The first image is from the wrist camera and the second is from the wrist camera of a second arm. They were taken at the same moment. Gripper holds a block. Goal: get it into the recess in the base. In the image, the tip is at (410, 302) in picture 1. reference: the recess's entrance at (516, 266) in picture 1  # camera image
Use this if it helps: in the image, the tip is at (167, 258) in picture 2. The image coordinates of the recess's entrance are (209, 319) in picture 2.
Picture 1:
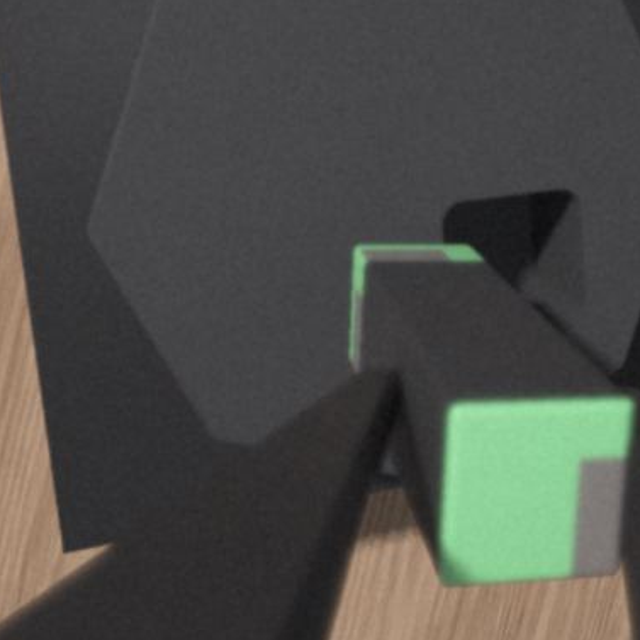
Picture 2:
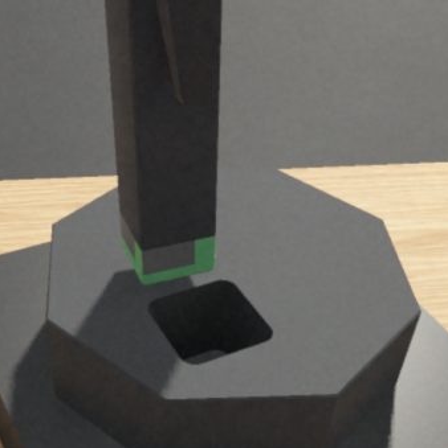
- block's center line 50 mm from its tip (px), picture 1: (500, 437)
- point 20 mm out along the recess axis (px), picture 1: (564, 298)
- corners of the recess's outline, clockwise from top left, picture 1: (440, 203), (580, 186), (587, 325), (451, 347)
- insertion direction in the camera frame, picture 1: [-0.28, -0.14, 0.95]
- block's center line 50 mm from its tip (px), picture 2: (162, 46)
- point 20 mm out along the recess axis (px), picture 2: (215, 250)
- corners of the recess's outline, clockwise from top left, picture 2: (142, 303), (229, 276), (279, 337), (187, 368)
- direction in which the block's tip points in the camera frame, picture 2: [0.00, 0.72, 0.69]
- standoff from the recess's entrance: 4.8 mm
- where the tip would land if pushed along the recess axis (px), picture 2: (167, 274)
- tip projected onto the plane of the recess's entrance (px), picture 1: (402, 294)

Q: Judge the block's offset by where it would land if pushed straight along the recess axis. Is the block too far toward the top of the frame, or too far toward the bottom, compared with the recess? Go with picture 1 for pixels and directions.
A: Too far toward the bottom

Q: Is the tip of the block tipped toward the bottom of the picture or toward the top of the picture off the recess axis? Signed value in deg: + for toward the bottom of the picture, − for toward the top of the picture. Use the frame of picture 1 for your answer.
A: -1.3

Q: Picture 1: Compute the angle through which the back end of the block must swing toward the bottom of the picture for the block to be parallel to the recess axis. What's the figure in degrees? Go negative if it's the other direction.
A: -1.3

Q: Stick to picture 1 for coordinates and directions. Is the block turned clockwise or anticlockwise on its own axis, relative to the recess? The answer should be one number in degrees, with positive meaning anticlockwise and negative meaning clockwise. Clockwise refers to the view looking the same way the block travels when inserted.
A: -7.2

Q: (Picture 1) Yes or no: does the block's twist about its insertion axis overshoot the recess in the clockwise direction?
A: Yes

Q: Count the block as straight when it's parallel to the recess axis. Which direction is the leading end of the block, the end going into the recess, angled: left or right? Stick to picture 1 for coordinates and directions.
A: right

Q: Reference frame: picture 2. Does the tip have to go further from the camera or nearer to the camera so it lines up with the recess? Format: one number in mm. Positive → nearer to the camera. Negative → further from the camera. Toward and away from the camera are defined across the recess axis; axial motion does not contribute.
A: 15.3

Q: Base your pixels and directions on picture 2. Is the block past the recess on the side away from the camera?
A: Yes

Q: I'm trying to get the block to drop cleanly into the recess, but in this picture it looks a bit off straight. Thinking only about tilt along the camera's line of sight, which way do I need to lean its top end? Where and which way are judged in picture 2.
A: Toward the camera

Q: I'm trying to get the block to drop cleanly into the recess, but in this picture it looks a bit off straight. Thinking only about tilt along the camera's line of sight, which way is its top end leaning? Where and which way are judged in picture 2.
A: Away from the camera
